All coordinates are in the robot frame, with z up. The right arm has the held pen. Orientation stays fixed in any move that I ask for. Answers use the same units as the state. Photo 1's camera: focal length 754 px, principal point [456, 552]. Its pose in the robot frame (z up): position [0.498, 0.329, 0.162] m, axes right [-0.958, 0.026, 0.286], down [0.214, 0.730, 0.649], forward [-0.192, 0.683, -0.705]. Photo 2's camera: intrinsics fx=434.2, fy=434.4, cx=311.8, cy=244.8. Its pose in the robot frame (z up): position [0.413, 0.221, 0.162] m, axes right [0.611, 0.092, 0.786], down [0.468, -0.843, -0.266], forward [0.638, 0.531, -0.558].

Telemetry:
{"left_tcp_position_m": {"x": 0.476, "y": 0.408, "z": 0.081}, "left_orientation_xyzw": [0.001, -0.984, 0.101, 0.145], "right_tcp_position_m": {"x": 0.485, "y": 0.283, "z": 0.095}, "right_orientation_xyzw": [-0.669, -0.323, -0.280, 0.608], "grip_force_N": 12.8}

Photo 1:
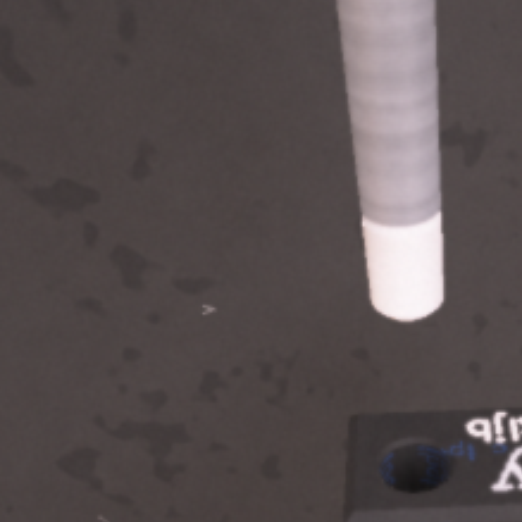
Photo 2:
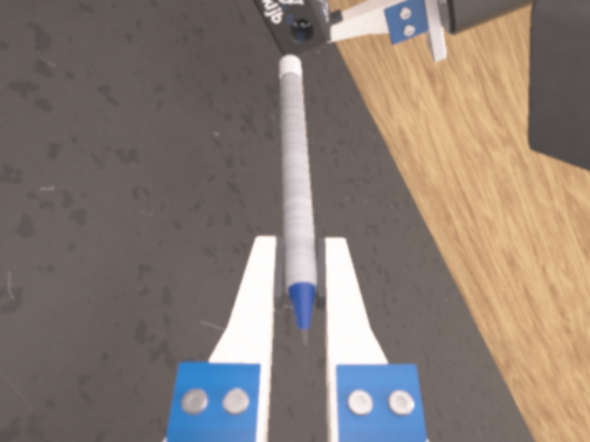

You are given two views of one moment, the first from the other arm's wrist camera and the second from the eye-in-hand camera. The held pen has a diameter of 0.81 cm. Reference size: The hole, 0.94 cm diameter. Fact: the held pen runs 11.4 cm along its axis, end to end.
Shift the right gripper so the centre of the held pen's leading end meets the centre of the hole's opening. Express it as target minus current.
{"x": 0.001, "y": 0.021, "z": 0.002}

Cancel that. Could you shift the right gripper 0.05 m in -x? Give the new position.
{"x": 0.435, "y": 0.283, "z": 0.095}
